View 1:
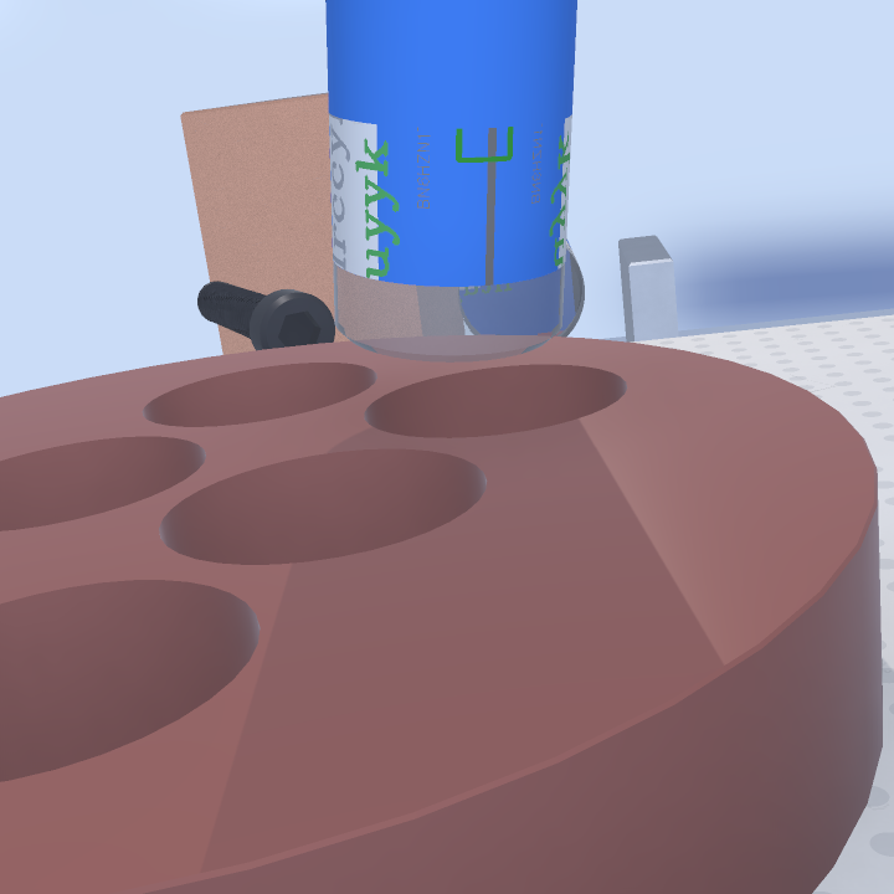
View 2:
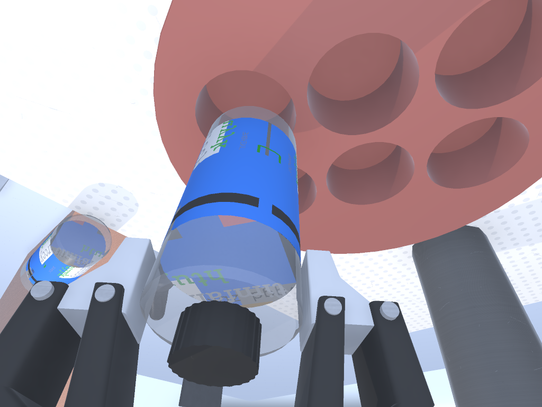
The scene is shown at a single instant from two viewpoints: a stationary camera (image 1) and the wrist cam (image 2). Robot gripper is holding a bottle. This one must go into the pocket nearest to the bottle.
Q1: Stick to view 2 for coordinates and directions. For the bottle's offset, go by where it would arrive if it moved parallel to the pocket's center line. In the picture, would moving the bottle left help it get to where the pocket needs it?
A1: Yes
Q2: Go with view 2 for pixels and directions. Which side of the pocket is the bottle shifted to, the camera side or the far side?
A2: The far side, 6.6 mm.
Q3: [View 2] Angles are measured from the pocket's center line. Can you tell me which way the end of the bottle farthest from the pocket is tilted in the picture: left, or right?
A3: Left
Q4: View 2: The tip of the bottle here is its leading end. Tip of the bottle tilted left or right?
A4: Right
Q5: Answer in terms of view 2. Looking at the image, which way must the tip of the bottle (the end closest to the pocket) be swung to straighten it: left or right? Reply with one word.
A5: left
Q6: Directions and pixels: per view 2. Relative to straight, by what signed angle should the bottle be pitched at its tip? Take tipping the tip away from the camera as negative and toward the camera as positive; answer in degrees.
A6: +9°
